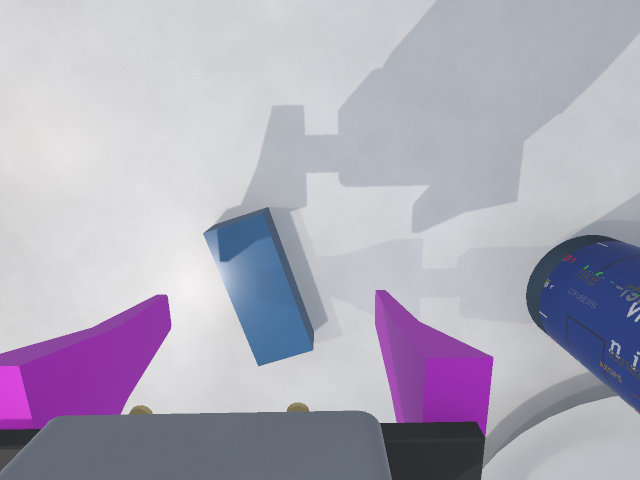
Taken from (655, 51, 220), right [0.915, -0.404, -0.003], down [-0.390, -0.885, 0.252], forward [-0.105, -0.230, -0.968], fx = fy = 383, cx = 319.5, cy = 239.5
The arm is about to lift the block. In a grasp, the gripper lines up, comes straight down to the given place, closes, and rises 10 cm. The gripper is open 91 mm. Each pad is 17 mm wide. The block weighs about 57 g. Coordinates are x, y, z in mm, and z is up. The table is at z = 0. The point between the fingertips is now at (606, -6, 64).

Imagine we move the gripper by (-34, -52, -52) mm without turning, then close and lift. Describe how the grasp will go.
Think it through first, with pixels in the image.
Open fingertips: (195, 366) and (342, 363)
Their height above the table: 12 mm
Way in: clear.
The fingers overlap it by 10 mm from their tips.
They meet a corner or a slope.
That's too steep for friction to hold.
Answer: It slips out as the fingers close.

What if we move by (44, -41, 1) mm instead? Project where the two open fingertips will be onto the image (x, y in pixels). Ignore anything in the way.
(297, 353) and (499, 349)

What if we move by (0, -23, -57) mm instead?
(224, 301) and (375, 298)

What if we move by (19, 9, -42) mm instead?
(221, 250) and (390, 246)

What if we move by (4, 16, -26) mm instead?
(180, 257) and (362, 253)
